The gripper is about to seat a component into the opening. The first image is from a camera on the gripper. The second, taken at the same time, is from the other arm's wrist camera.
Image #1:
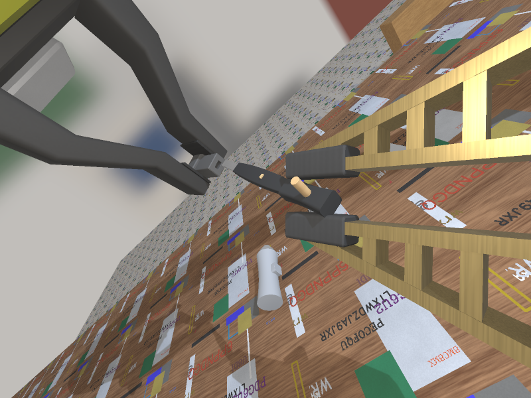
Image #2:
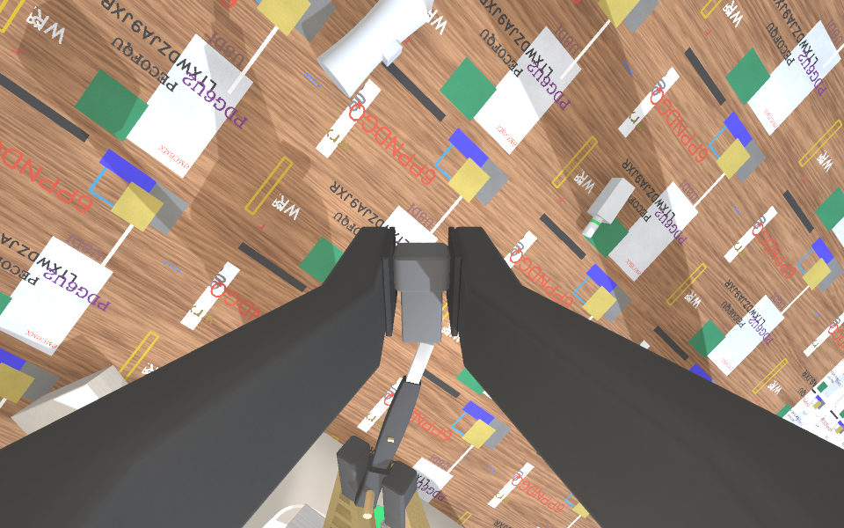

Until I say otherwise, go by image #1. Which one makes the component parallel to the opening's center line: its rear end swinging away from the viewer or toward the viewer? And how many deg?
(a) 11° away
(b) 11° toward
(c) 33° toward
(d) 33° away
a
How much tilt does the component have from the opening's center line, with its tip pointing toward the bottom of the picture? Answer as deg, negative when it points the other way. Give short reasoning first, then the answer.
Tip at x=224, y=163
50 mm back along its center line: x=283, y=186
If it were straight, that would be at x=300, y=151
The difference has a component of 31.7 px toward the bottom of the picture
At about 2.73 px/mm, that's 31.7 / 2.73 = 11.6 mm
Its rear end leans asin(11.6 / 50) = 13° that way, so its tip points toward the top of the picture
Final answer: -13
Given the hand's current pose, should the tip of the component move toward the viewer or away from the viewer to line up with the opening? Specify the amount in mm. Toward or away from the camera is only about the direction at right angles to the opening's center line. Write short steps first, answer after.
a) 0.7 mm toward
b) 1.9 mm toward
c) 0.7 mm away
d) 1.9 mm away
Image #1: tip at x=224, y=163, opening at x=218, y=164
Image #2: tip at x=427, y=342, opening at x=421, y=334
Let g be the gap along the axis, d the offset away from image #1's camera, and s the offset downward in image #1
s ≈ -0.3 mm
In image #1 it looks 3.4 mm out along the axis: 0.54 g + 0.84 d = 3.4
In image #2 it looks 2.1 mm out along the axis: 0.82 g - 0.42 d - 0.39 s = 2.1
Solving: g = 3.4 mm, d = 1.9 mm
Final answer: b
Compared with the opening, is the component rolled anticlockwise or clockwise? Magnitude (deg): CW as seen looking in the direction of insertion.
0°
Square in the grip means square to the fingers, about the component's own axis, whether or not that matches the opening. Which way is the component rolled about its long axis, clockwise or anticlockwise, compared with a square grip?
Clockwise
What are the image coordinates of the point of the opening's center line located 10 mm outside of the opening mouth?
x=229, y=163
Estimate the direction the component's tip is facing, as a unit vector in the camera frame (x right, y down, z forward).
[-0.56, -0.28, 0.78]
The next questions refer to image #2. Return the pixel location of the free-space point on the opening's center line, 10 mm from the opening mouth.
x=421, y=364
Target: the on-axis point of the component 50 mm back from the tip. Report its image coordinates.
x=381, y=458
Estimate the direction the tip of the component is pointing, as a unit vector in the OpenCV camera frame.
[0.30, -0.87, -0.40]
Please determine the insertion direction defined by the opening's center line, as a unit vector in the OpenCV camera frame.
[0.00, -0.92, -0.39]
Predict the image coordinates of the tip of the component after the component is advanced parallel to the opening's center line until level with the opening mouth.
x=427, y=331
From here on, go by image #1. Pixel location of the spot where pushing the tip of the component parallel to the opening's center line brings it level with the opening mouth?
x=221, y=163
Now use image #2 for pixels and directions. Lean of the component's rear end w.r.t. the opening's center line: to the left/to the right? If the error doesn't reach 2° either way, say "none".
Left
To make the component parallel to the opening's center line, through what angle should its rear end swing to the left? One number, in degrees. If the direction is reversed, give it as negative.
-17
